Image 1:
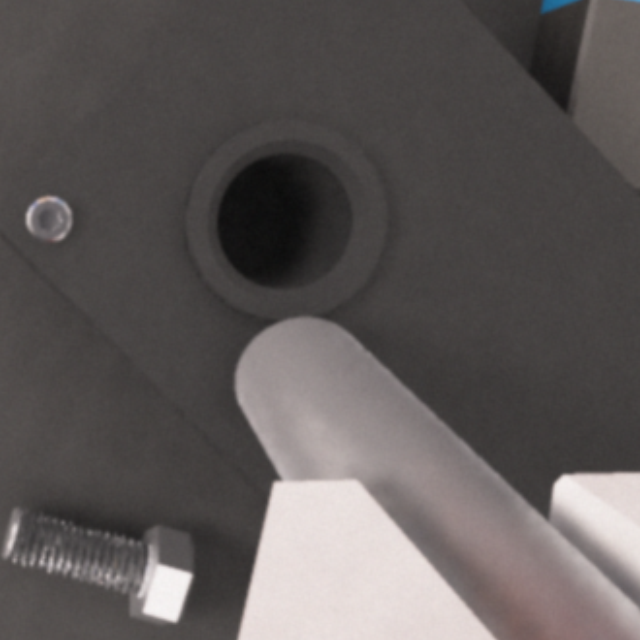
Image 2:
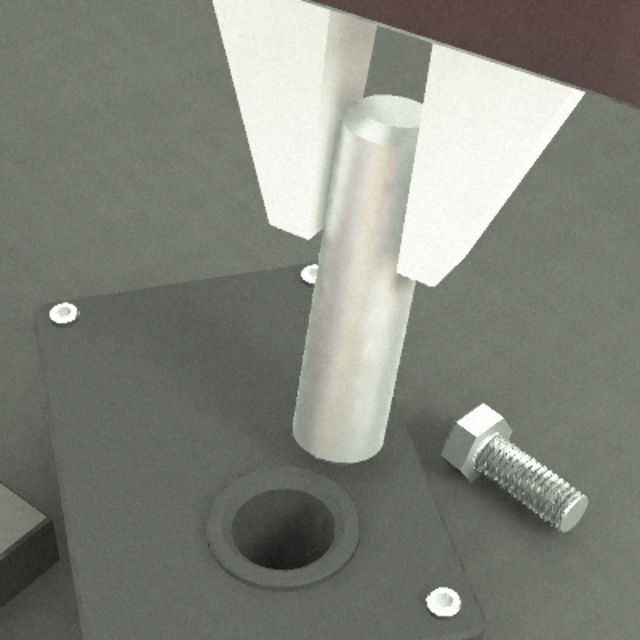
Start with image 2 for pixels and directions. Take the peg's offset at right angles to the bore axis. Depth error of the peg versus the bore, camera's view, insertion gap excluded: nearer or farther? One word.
farther
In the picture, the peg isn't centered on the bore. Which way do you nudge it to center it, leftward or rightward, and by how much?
Leftward, 8.0 mm
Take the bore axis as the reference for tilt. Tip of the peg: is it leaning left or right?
Left.
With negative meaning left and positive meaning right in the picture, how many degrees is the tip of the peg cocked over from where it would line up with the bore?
-7°
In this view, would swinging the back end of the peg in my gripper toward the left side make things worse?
No
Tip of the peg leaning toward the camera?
Yes
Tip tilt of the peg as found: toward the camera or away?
As found, the tip is tilted 10° toward the camera.
